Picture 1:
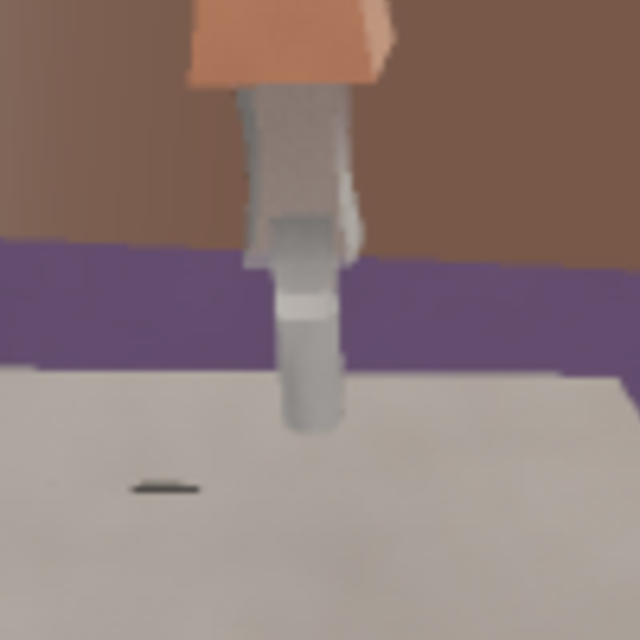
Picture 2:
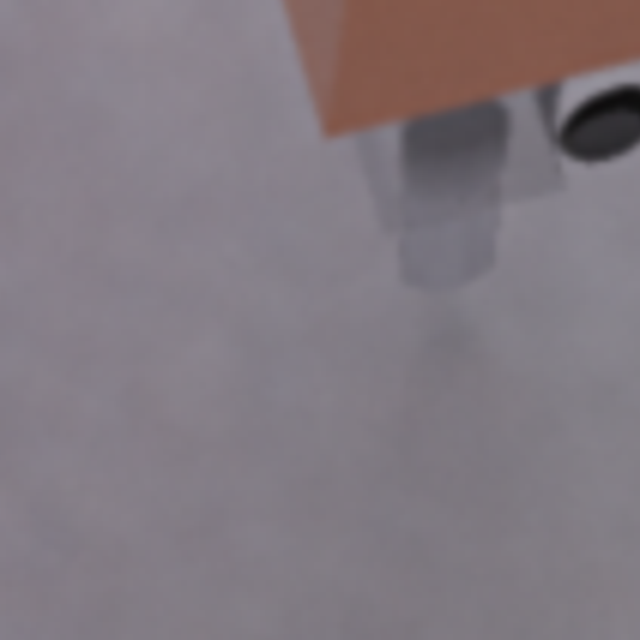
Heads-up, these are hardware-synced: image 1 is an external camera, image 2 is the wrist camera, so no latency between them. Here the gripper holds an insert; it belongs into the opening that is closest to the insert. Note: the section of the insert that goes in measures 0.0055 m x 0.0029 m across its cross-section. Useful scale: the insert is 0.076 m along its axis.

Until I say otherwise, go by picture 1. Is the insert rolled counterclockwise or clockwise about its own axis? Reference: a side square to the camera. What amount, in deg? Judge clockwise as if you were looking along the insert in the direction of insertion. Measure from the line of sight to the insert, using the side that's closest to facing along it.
Can't tell exactly from this view: somewhere between 31.0 degrees clockwise and 17.0 degrees counterclockwise. I'd look again from closer, or from another side.

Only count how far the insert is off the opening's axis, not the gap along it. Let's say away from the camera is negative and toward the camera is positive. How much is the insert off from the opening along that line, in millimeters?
-5 mm

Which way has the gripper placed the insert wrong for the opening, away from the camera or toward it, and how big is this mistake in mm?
Away from the camera, 5 mm.

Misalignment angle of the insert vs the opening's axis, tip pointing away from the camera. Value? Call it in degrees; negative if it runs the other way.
11.2

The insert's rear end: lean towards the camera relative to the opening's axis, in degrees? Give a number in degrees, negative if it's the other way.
11.2

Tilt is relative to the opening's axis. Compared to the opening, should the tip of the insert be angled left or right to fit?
Left.

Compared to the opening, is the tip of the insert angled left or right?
Right.

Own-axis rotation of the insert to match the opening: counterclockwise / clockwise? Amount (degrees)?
13.2 degrees counterclockwise

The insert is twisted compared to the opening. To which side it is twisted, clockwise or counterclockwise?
Clockwise
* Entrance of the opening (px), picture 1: [165, 488]
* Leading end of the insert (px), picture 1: [313, 427]
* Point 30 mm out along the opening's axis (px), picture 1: [181, 141]
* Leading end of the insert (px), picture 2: [447, 272]
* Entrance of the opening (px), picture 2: [610, 123]
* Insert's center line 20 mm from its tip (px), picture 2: [457, 117]
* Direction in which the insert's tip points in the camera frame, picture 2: [0.01, 0.33, 0.94]
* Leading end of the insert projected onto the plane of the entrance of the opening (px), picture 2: [445, 285]
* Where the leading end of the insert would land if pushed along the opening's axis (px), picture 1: [311, 481]
